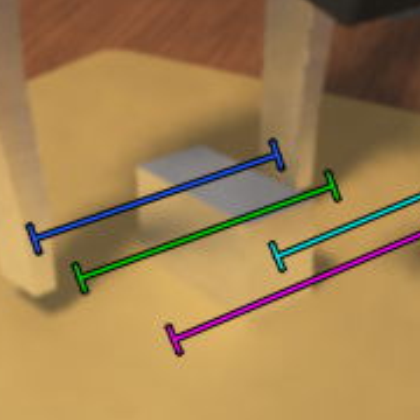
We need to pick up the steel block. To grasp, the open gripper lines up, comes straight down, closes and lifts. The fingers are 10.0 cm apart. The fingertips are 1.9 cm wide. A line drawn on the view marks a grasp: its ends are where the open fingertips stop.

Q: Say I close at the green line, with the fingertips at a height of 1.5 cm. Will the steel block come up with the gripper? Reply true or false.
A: true
